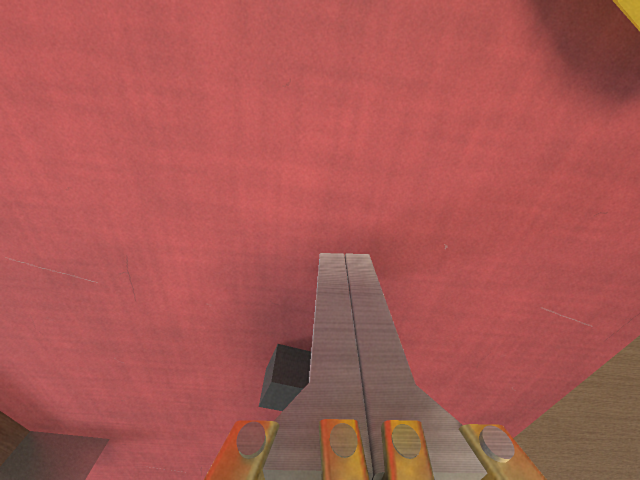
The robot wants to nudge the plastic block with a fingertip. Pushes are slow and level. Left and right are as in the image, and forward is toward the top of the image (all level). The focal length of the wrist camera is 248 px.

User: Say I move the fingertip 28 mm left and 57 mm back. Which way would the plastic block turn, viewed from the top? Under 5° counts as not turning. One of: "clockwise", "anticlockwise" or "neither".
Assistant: anticlockwise

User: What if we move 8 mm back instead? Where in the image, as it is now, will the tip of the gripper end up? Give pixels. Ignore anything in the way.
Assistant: [341, 292]

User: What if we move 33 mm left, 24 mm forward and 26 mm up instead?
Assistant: [224, 273]

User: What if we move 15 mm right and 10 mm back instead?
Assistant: [377, 297]

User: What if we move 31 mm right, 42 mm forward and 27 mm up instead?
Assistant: [506, 208]
